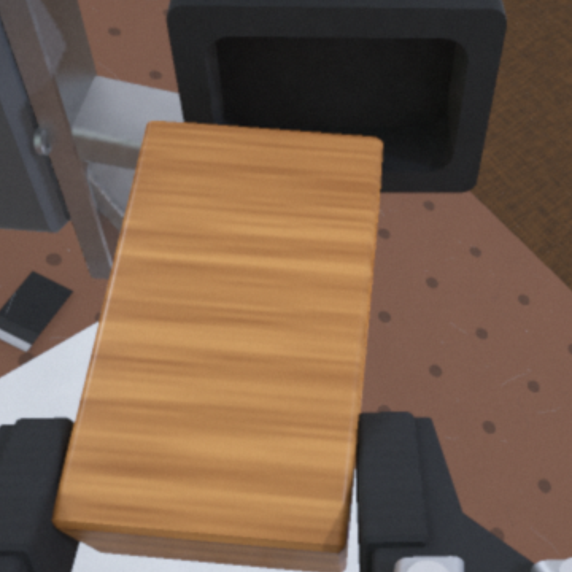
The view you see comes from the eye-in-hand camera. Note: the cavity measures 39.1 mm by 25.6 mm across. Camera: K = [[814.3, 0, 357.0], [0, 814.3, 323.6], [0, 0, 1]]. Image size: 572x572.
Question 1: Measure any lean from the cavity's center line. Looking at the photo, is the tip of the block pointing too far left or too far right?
It's pointing too far right.

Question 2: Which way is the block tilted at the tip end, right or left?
Right

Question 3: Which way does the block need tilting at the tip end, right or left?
Left

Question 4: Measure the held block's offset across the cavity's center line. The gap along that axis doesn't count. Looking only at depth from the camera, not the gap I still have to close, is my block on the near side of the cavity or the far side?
It's on the far side.

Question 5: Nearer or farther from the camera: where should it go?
nearer

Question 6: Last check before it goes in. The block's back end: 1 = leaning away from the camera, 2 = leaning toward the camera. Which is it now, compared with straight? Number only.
1

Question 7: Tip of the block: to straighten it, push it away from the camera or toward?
Away

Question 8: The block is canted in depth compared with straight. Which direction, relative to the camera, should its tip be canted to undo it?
Away from the camera

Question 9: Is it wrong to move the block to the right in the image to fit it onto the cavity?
No
